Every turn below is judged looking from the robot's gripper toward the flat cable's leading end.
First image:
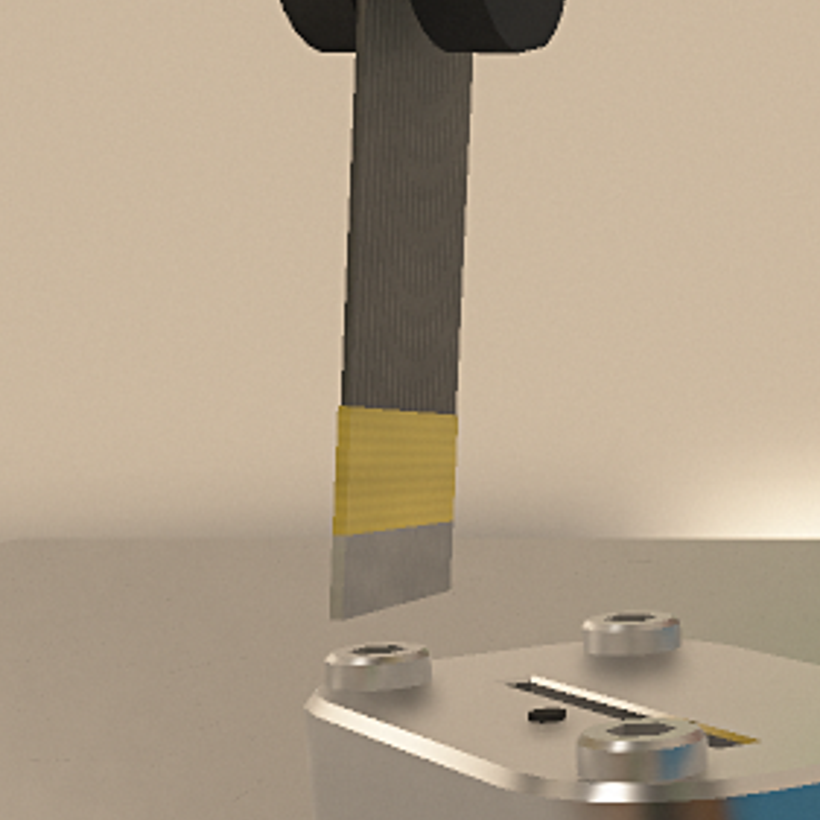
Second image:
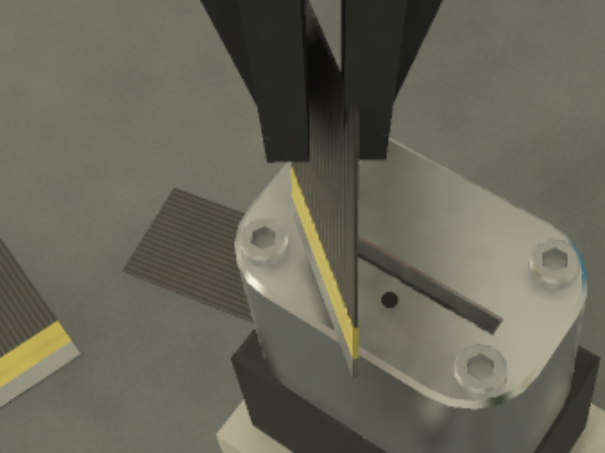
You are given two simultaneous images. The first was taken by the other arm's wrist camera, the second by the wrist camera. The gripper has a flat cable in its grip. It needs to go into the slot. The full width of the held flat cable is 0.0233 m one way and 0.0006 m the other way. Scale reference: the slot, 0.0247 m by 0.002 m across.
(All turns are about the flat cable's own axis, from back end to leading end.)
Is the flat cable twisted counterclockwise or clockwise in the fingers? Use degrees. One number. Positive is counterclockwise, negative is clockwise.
+16
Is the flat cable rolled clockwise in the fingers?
No
